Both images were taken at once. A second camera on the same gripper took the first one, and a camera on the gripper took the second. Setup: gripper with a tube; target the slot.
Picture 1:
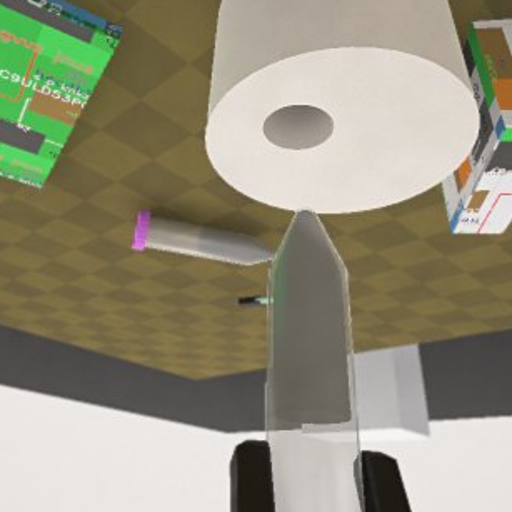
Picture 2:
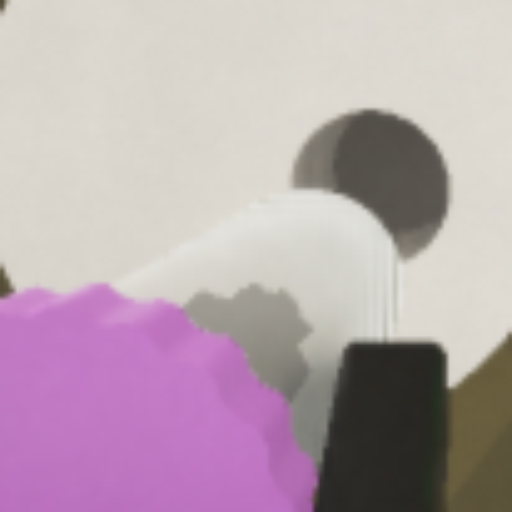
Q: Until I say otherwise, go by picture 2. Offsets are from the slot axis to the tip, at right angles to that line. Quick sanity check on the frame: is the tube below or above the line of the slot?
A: Below

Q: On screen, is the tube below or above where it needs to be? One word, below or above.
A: below
